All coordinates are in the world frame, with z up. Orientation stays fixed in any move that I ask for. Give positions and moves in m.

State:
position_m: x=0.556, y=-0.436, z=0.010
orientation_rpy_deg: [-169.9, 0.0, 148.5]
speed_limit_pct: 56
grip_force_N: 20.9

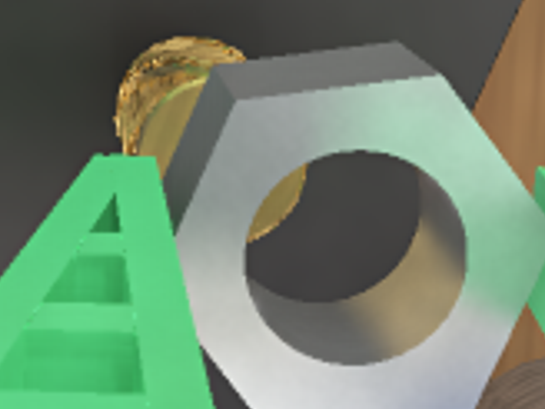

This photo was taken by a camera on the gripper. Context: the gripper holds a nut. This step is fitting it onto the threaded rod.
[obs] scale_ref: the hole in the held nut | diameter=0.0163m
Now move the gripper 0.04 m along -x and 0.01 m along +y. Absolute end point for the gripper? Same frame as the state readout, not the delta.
x=0.516, y=-0.426, z=0.010
